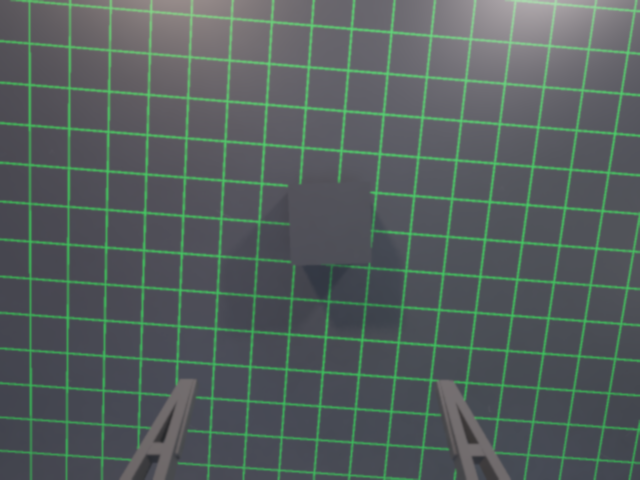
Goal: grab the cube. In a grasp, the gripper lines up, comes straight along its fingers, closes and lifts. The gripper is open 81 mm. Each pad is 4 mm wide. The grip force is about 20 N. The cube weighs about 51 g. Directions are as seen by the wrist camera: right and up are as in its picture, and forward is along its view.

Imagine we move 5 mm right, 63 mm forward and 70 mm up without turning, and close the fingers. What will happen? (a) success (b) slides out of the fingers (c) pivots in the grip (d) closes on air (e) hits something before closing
a

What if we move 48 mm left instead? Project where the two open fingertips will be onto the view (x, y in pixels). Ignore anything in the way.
(56, 382) and (294, 383)

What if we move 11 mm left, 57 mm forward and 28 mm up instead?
(212, 281) and (377, 282)

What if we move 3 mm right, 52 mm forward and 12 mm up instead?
(239, 317) and (408, 318)
